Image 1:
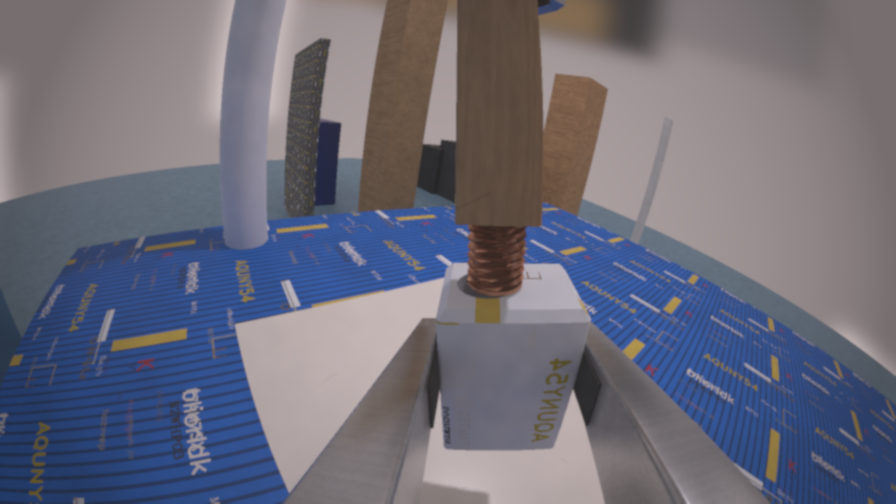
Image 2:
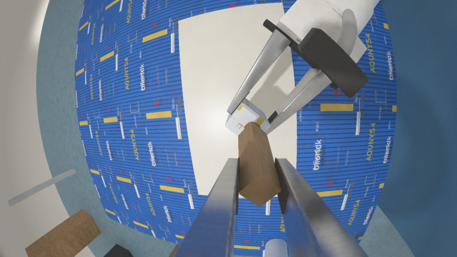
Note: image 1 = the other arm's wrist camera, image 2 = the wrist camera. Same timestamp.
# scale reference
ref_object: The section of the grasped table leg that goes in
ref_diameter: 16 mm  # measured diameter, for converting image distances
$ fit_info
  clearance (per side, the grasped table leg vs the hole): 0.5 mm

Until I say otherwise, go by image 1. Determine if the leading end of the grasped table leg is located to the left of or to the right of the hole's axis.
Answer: Right
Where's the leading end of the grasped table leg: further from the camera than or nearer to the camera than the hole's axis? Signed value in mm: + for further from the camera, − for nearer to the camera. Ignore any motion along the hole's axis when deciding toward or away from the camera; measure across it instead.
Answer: 0
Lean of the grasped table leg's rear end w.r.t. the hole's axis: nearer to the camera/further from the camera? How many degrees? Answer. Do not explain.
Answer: 0°
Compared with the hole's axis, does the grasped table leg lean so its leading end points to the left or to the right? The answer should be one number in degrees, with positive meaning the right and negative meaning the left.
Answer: 0
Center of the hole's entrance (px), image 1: (486,283)
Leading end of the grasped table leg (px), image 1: (495,283)
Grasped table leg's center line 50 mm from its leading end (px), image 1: (498,97)
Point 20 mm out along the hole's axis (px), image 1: (488,215)
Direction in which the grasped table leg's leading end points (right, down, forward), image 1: [0.02, 0.92, 0.38]
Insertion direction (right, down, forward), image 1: [0.02, 0.92, 0.38]
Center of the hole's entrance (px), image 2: (252,129)
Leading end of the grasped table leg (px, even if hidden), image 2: (251,128)
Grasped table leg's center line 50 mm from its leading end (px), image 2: (254,149)
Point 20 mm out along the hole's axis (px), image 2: (254,136)
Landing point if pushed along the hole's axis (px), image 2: (251,128)
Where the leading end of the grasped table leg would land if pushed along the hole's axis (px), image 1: (495,284)
